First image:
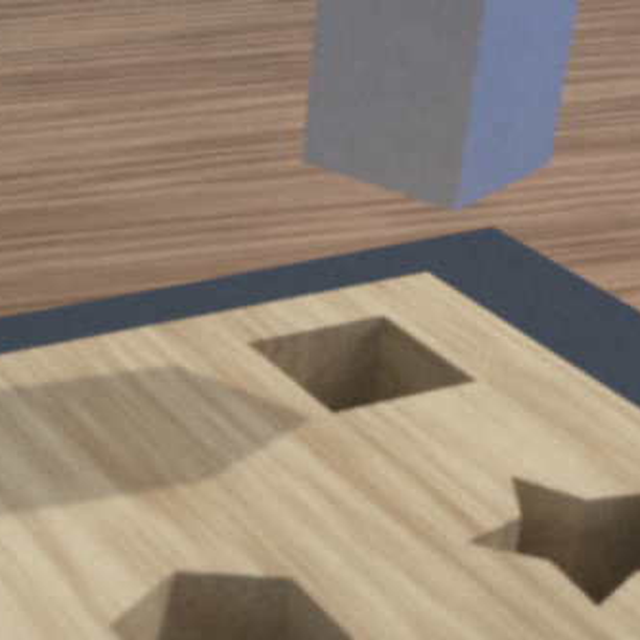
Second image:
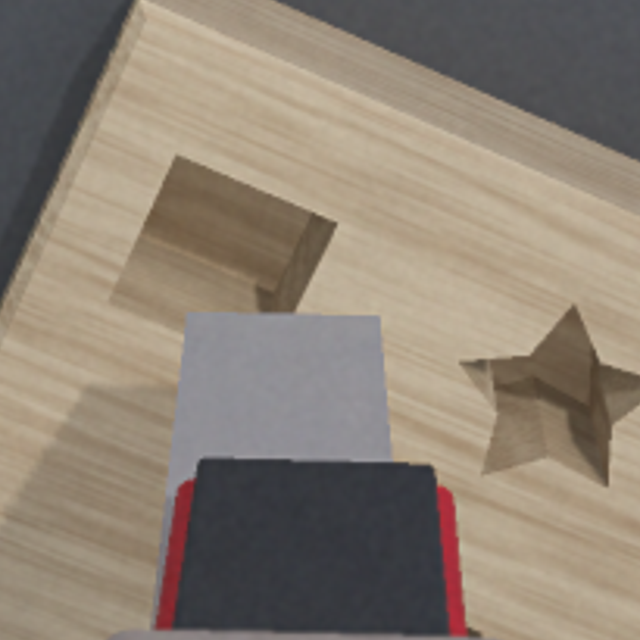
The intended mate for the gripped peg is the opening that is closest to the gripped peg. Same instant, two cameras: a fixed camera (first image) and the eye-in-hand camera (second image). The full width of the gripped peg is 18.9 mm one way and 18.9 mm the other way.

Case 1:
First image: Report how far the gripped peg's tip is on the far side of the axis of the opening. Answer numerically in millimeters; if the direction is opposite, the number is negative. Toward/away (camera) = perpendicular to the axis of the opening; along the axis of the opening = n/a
-6.3
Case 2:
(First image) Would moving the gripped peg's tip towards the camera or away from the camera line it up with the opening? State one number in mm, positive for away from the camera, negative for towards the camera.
6.3
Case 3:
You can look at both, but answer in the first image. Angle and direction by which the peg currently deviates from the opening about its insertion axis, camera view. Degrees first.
23° counterclockwise
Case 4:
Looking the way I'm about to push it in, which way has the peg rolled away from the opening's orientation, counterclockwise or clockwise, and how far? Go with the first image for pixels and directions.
Counterclockwise, 23°.
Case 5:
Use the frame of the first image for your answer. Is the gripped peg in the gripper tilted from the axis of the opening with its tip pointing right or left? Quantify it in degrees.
1 degree left
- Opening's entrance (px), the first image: [359, 361]
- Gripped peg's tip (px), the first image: [426, 162]
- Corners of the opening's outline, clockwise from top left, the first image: [246, 342], [383, 315], [477, 381], [333, 413]
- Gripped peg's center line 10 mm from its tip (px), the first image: [438, 71]
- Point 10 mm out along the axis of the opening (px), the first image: [367, 284]
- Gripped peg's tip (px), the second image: [281, 400]
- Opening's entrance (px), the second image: [222, 263]
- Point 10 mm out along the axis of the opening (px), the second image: [217, 300]
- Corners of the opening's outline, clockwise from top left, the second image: [176, 153], [339, 223], [267, 368], [107, 302]
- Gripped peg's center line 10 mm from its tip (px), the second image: [280, 448]
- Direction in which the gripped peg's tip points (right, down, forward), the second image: [-0.04, -0.34, 0.94]
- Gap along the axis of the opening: 27.4 mm
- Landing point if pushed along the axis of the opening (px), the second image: [289, 288]
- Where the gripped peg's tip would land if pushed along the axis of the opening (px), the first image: [400, 389]
